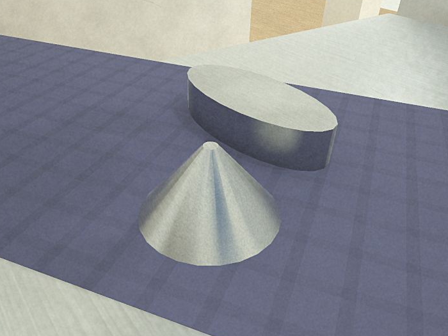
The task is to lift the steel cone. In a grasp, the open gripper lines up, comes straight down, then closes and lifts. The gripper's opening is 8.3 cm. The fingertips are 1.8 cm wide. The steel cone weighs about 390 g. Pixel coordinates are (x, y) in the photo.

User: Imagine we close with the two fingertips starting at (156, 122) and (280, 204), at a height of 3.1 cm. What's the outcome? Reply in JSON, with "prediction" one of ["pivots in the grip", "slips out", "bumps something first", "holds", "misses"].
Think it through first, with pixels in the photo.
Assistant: Way in: clear.
The fingers overlap it by 0.6 cm from their tips.
They meet a corner or a slope.
That's too steep for friction to hold.
Answer: {"prediction": "slips out"}
